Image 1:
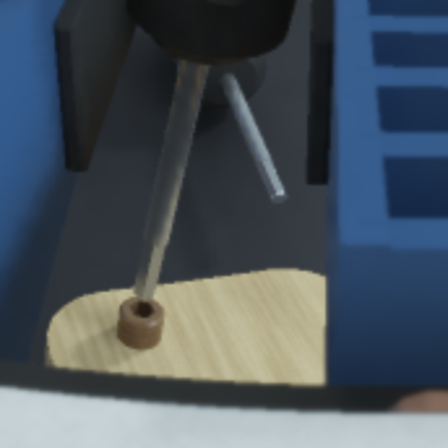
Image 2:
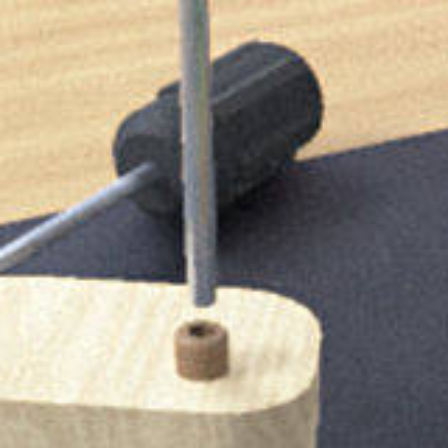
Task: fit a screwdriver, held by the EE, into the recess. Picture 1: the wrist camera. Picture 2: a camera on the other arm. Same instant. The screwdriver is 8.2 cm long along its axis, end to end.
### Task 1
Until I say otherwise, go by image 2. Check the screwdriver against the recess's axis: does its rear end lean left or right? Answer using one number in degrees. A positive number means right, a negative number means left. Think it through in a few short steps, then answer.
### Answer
Tip at [203, 303]
30 mm back along its center line: [194, 29]
If it were straight, that would be at [203, 35]
The difference has a component of 9.0 px left
At about 9.9 px/mm, that's 9.0 / 9.9 = 0.9 mm
Its rear end leans asin(0.9 / 30) = 2° that way, so its tip points right
=> -2

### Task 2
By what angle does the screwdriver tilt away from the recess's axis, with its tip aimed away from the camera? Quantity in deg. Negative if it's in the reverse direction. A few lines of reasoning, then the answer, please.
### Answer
If it were straight, the screwdriver would be seen about 63° from end-on
It's seen about 67° from end-on
Its rear end leans 67 - 63 = 4° farther from the camera, so its tip points closer to the camera
=> -4
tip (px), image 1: [143, 292]
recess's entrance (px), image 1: [142, 309]
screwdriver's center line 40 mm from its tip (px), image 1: [199, 44]
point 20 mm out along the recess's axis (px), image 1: [157, 193]
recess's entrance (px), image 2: [201, 330]
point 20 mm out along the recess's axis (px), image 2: [201, 160]
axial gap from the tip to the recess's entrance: 3.3 mm
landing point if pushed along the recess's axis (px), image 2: [203, 330]
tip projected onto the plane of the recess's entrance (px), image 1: [141, 309]

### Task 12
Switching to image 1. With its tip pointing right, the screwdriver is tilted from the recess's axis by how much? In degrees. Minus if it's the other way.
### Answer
-4

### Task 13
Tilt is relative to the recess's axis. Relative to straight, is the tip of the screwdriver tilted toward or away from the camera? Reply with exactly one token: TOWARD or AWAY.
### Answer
AWAY

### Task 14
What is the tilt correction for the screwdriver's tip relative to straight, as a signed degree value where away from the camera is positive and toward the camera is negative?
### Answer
-3°
